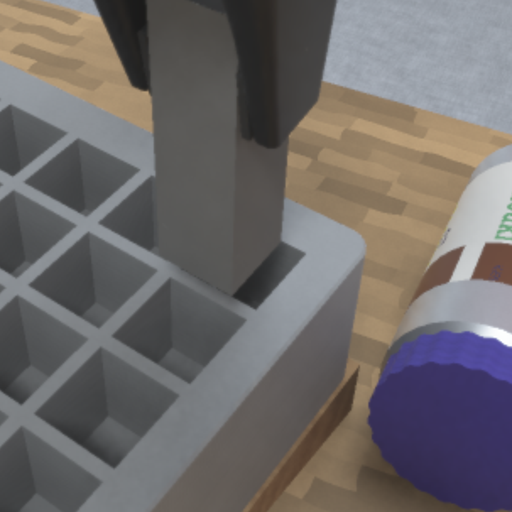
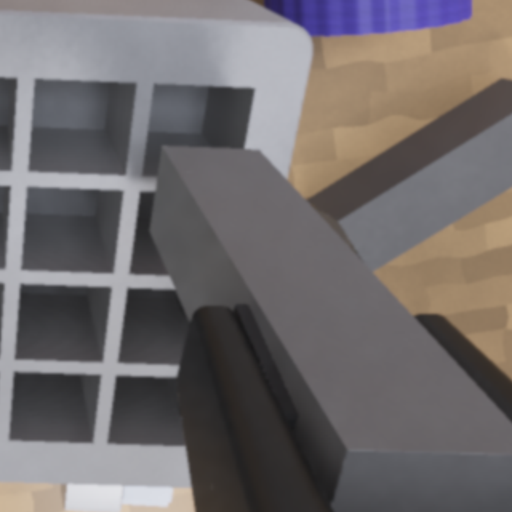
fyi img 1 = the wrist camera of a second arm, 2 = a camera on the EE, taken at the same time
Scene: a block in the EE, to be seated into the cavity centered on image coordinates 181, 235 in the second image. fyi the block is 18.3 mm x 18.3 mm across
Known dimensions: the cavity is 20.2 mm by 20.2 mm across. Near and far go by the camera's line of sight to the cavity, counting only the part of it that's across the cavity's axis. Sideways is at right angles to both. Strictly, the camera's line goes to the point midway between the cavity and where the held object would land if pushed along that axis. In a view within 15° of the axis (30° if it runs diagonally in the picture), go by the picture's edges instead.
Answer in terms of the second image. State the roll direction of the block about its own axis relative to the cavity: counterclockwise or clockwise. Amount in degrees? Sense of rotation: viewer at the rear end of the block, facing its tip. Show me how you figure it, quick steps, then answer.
Across its tip, its midline runs from (155, 189) to (250, 192)
Matched to the cavity, that would run from (155, 189) to (250, 192)
So it's rolled about 0°
=> 0 degrees
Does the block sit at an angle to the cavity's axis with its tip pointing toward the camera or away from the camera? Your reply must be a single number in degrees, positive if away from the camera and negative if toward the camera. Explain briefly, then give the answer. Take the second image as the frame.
If it were straight, the block would be seen about 32° from end-on
It's seen about 34° from end-on
Its rear end leans 34 - 32 = 2° away from the camera, so its tip points toward the camera
=> -2
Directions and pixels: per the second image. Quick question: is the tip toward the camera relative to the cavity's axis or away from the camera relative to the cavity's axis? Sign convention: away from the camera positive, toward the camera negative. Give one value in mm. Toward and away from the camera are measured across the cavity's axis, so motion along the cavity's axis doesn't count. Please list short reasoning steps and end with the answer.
The second image: tip at (203, 191), cavity at (181, 235)
The first image: tip at (220, 249), cavity at (179, 328)
Let g be the gap along the axis, d the offset away from the second image's camera, and s the offset to the right in the second image
s ≈ 8.2 mm
In the second image it looks -5.6 mm out along the axis: 0.57 g + 0.82 d - 0.04 s = -5.6
In the first image it looks 16.3 mm out along the axis: 0.63 g - 0.78 d - 0.04 s = 16.3
Solving: g = 9.9 mm, d = -13.3 mm
=> -13.3
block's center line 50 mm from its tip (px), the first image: (223, 56)
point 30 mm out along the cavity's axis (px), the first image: (177, 226)
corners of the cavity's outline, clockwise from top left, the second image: (139, 190), (236, 194), (221, 278), (128, 274)
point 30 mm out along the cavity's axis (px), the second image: (231, 329)
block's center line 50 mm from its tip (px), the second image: (334, 392)
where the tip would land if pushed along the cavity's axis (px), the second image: (187, 168)
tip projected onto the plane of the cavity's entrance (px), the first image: (219, 280)
